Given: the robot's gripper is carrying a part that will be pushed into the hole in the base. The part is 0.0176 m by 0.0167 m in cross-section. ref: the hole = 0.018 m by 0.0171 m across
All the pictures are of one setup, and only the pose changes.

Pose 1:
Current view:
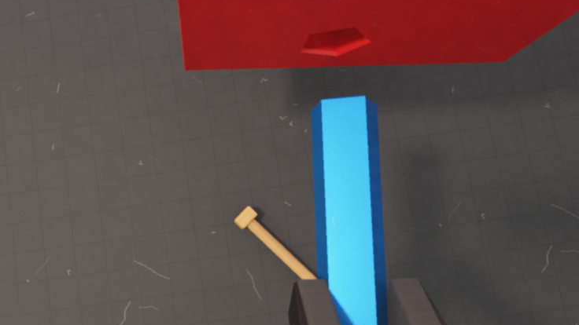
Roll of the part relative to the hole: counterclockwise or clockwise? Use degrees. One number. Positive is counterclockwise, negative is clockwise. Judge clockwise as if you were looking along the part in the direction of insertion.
-3

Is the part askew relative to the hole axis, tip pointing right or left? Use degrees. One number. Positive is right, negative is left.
0

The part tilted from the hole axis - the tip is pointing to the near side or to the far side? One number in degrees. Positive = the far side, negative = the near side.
-2

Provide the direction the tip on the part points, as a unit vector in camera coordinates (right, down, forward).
[-0.01, -0.99, 0.11]

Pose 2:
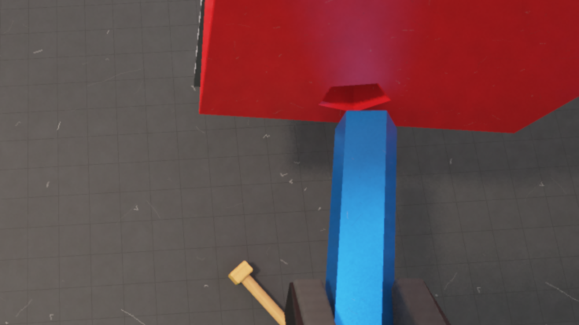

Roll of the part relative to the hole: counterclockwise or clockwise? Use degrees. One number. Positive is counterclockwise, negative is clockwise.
0

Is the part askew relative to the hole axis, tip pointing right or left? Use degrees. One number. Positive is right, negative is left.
+3

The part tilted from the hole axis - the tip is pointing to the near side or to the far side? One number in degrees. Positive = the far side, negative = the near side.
+8

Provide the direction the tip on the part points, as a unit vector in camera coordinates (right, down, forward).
[0.16, -0.92, 0.36]

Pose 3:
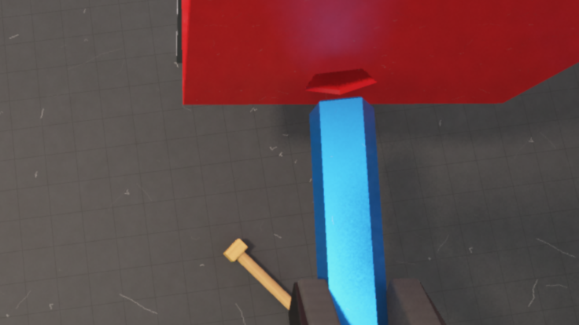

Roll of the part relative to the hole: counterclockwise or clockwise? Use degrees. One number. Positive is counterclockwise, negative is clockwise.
0

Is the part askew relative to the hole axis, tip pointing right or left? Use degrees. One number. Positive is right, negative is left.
0

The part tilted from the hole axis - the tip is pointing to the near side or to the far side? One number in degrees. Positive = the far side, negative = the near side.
0

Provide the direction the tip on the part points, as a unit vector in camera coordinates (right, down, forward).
[-0.01, -0.99, 0.16]
